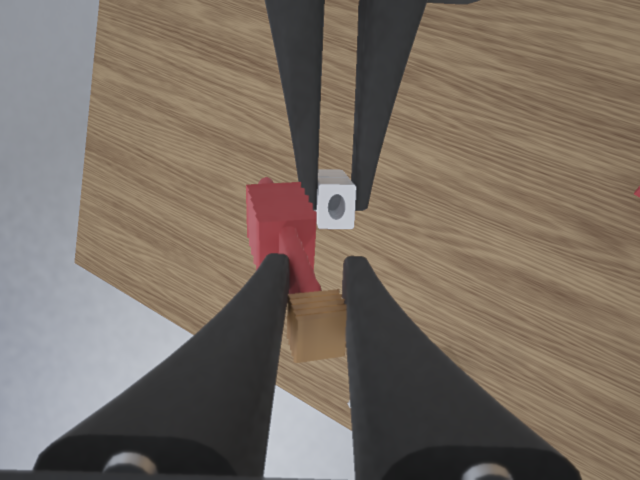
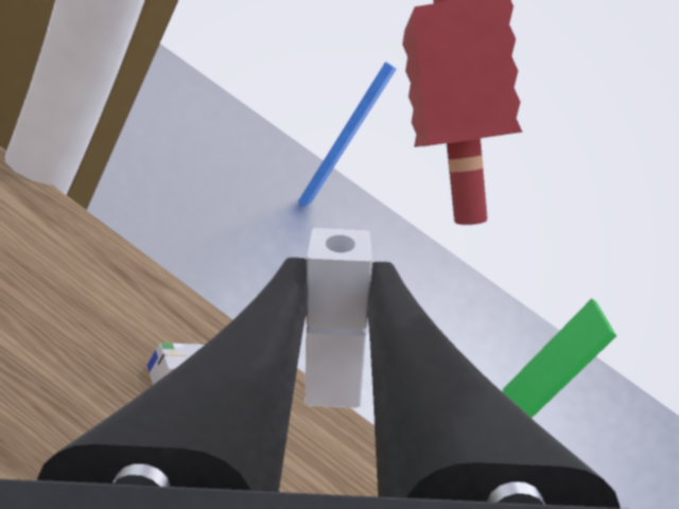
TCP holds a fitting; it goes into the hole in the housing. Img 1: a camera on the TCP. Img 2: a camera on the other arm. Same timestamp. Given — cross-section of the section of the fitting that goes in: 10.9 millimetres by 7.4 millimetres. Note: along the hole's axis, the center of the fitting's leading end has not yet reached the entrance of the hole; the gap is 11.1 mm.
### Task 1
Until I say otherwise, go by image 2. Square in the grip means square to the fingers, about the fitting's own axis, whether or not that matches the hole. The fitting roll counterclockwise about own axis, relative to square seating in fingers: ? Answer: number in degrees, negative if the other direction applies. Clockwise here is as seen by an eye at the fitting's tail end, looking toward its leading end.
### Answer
-1

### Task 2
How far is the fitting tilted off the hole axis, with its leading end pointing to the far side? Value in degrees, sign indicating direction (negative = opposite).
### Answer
-12

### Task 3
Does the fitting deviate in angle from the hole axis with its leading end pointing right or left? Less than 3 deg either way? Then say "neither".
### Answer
Right

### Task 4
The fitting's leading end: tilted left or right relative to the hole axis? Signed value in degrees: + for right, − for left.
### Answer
+12

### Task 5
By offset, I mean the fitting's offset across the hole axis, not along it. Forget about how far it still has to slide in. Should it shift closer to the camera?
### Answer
No

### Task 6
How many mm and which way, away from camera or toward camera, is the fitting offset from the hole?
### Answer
5 mm toward the camera.
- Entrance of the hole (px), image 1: (336, 207)
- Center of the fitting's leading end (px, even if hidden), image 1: (265, 189)
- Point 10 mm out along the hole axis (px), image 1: (339, 212)
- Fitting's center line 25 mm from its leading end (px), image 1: (276, 218)
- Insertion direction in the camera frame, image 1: [-0.07, -0.28, 0.96]
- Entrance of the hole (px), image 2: (340, 243)
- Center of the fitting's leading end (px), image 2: (470, 221)
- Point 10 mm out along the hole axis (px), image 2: (342, 206)
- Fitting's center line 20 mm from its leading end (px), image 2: (462, 132)
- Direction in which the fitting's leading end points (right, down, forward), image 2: [0.14, 0.97, 0.19]
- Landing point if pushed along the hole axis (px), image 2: (463, 264)
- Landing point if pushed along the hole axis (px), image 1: (266, 184)

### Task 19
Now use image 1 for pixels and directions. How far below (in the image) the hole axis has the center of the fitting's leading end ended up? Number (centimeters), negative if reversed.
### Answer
-1.0

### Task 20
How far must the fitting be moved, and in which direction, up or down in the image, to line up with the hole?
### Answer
10 mm down

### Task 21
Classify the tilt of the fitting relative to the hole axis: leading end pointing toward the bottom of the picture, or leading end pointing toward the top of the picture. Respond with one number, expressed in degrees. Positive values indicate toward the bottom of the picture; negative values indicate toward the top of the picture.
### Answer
-14
